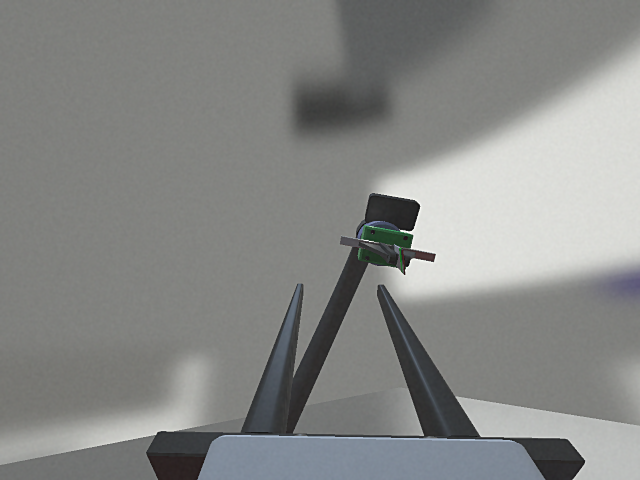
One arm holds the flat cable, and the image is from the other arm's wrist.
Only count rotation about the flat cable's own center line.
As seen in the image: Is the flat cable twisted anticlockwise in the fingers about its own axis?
Yes

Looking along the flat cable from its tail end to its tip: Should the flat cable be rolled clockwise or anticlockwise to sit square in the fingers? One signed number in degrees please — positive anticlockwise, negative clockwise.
17
